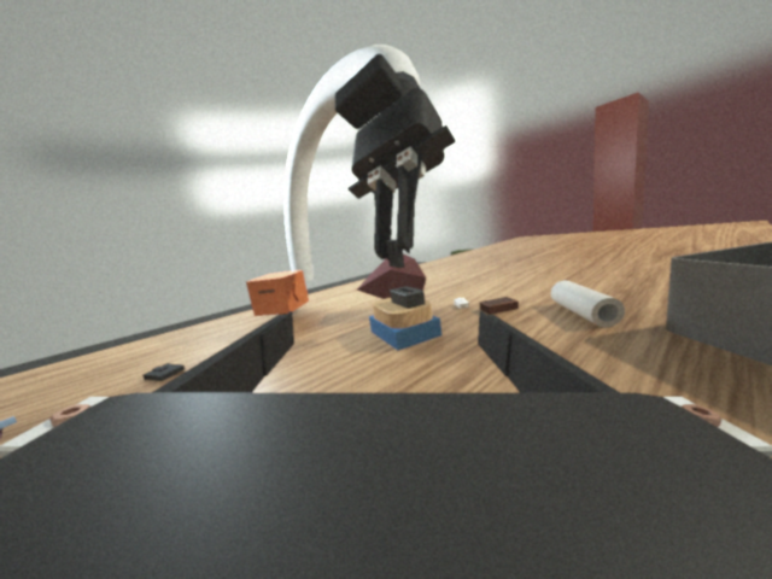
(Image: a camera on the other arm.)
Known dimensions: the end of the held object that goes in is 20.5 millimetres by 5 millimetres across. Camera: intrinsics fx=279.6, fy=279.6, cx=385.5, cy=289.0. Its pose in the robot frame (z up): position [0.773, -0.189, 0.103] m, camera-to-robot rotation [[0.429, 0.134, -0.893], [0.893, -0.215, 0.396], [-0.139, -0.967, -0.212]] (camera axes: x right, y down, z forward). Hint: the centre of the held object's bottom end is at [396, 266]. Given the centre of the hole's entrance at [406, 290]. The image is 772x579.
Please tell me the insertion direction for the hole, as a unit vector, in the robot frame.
[0.00, 0.00, -1.00]

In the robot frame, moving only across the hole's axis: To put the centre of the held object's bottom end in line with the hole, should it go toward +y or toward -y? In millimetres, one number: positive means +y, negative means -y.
+2.8

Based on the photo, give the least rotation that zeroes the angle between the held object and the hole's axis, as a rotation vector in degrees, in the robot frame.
[0, -2, 0]

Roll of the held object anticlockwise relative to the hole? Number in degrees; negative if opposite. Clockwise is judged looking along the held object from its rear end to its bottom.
+2

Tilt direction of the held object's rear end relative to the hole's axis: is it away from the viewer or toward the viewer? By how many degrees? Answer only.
2° toward

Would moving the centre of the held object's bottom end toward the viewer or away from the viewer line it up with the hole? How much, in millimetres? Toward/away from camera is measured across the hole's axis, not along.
Hard to tell from this view: probably between 16.0 mm toward and 5.0 mm away. I'd look again from closer, or from another side.

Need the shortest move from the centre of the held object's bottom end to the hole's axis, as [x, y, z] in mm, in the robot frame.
[7.3, 2.8, 0.0]

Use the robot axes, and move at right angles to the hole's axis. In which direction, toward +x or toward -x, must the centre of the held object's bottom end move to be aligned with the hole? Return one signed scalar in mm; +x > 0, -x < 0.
+7.3

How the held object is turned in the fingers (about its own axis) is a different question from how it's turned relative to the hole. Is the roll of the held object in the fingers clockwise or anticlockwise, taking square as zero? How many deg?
31° clockwise
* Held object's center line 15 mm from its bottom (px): [395, 251]
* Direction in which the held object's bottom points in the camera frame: [0.12, 0.96, 0.24]
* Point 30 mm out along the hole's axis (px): [402, 258]
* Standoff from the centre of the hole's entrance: 22.6 mm
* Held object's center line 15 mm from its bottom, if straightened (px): [394, 251]
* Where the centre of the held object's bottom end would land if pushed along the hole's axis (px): [399, 290]
